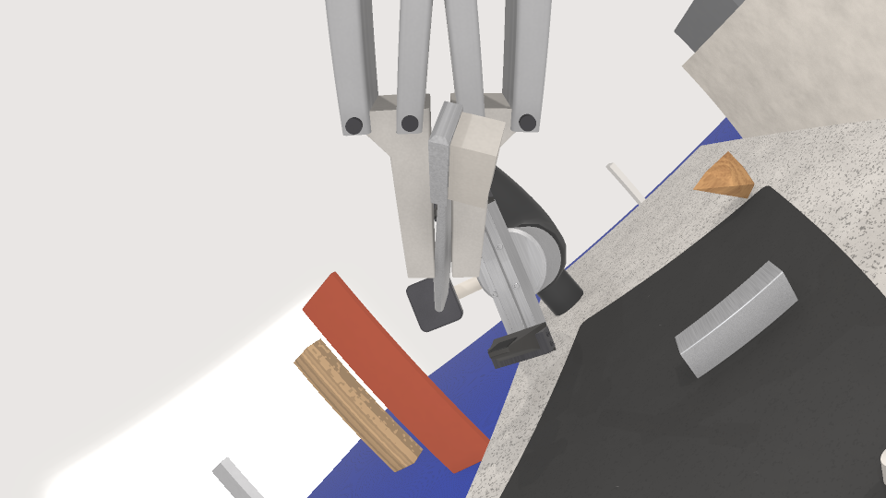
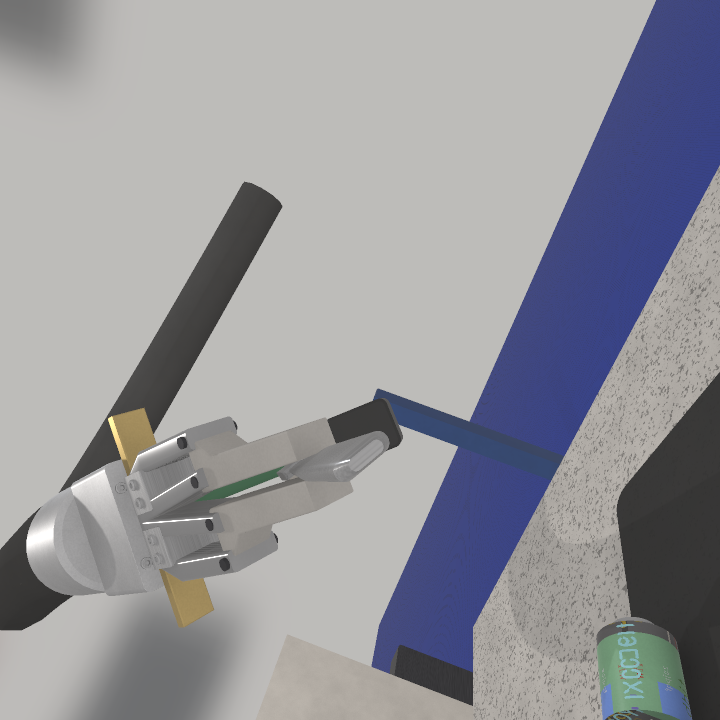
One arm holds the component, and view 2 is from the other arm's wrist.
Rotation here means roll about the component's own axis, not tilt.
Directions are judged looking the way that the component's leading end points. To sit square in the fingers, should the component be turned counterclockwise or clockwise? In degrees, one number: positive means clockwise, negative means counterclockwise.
-17.0
